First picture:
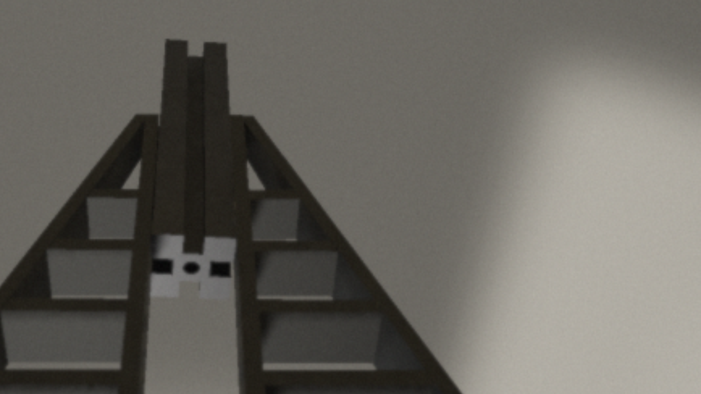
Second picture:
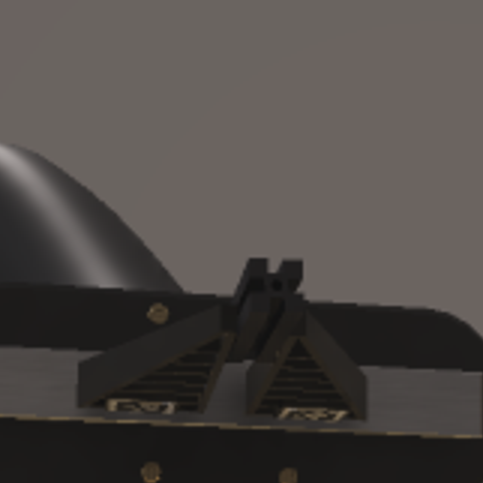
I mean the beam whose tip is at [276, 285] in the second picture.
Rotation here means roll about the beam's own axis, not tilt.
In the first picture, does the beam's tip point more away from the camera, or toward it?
away
